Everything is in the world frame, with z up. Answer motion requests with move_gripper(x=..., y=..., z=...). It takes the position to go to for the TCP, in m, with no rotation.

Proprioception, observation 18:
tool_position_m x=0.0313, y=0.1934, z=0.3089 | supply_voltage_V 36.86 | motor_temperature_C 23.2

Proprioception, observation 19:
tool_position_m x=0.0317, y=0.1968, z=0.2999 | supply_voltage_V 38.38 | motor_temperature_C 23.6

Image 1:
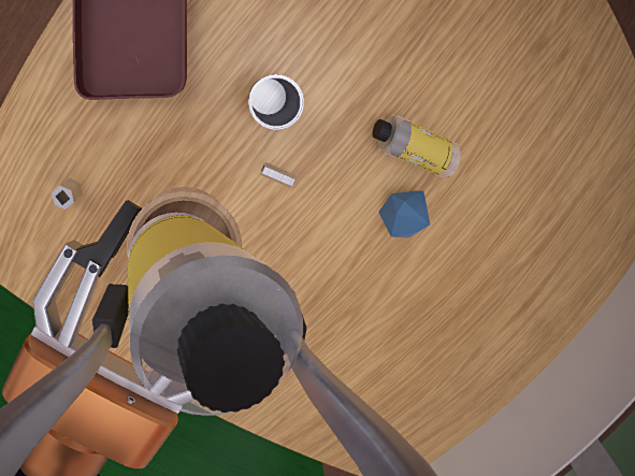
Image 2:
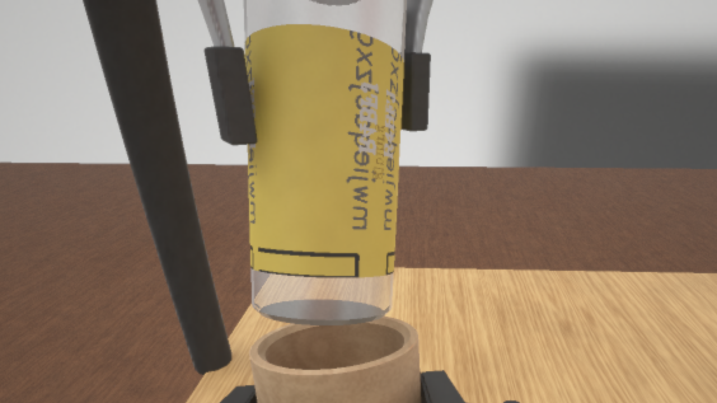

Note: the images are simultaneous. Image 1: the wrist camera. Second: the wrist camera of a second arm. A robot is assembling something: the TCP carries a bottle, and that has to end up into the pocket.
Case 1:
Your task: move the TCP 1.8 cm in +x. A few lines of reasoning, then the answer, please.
Now at x=0.0317, y=0.1968, z=0.2999
Move by x=0.0180, y=0.0000, z=0.0000
x: 0.0317 + 0.0180 = 0.0497
y: 0.1968 + 0.0000 = 0.1968
z: 0.2999 + 0.0000 = 0.2999
Answer: move_gripper(x=0.0497, y=0.1968, z=0.2999)
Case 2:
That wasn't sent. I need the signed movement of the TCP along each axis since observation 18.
x=0.0004, y=0.0034, z=-0.0090
